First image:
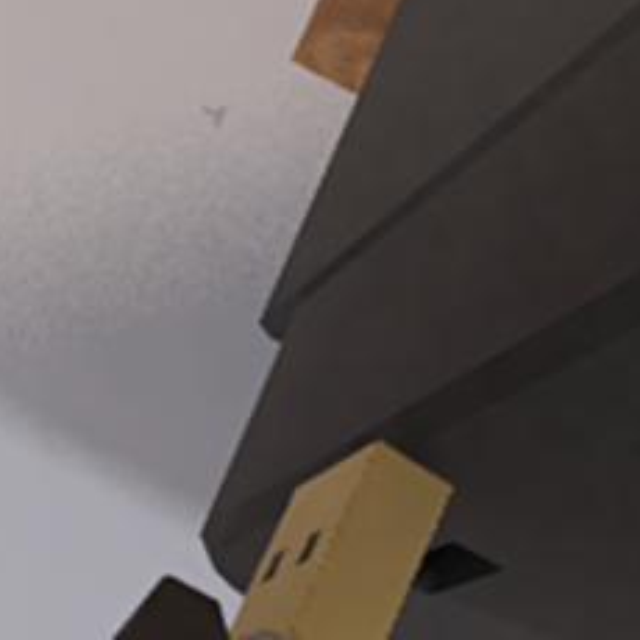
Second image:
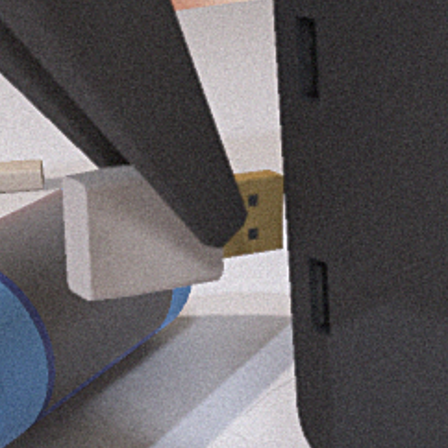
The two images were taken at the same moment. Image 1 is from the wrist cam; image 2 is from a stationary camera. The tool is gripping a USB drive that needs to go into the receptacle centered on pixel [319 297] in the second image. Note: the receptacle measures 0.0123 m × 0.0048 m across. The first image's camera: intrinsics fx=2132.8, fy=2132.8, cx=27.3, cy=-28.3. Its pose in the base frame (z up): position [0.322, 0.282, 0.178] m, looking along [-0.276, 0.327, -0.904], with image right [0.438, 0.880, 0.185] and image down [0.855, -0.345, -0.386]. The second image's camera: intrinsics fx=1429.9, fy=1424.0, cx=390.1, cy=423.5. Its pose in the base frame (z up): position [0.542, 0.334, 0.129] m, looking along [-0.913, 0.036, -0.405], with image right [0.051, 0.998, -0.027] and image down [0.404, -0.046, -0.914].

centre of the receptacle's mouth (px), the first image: (429, 564)
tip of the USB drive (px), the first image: (372, 485)
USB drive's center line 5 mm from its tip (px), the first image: (334, 568)
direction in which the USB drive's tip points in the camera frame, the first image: [0.47, -0.74, 0.48]
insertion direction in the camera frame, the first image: [0.43, -0.80, 0.43]
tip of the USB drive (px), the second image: (276, 209)
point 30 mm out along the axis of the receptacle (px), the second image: (157, 344)
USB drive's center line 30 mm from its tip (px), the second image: (102, 234)
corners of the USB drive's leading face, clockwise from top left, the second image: (269, 168), (284, 174), (284, 249), (268, 242)
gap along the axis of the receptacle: 1.5 mm
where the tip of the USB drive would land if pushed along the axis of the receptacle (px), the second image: (284, 207)
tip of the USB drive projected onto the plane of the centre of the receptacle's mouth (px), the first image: (382, 460)

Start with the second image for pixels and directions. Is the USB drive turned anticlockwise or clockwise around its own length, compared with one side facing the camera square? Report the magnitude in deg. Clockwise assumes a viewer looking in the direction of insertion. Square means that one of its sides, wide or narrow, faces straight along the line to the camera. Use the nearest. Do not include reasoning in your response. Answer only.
clockwise, 17 degrees

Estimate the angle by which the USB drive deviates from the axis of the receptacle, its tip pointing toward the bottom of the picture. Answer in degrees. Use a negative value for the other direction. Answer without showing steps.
+5

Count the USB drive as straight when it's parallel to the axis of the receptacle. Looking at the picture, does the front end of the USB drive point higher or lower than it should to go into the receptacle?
lower

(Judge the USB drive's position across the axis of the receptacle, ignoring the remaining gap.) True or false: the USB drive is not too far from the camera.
False

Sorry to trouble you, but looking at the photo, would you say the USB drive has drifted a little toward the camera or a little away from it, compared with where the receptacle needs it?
away

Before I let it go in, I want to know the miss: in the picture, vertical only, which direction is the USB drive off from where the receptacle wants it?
Up

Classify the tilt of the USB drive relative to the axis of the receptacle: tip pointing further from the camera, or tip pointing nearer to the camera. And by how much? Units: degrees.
nearer, 2 degrees
